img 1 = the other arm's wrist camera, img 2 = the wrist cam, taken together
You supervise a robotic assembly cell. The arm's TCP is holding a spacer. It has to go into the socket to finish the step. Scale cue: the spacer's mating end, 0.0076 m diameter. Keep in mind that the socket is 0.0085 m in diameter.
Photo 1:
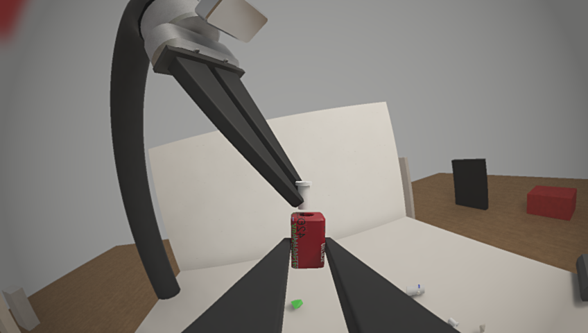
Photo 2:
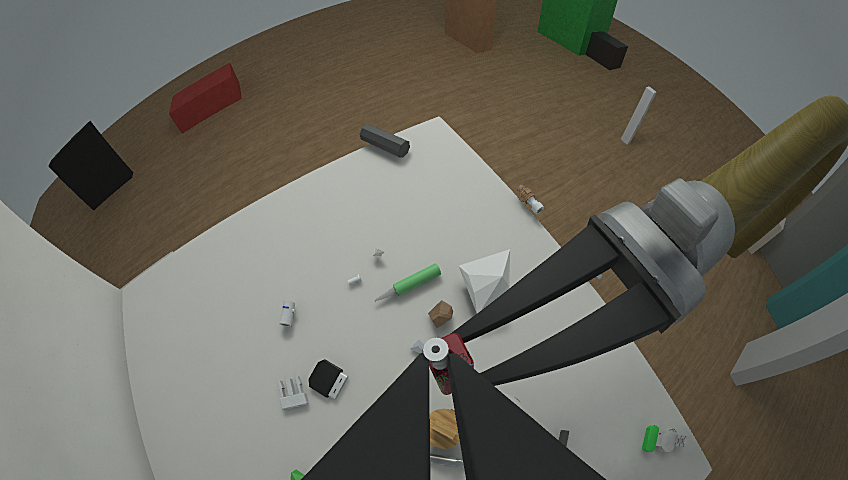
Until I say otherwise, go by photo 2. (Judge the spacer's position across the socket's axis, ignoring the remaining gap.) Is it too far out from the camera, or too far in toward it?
Too far in toward the camera, 2.1 mm.
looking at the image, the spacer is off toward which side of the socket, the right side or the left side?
the left side
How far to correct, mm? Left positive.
-2.9 mm
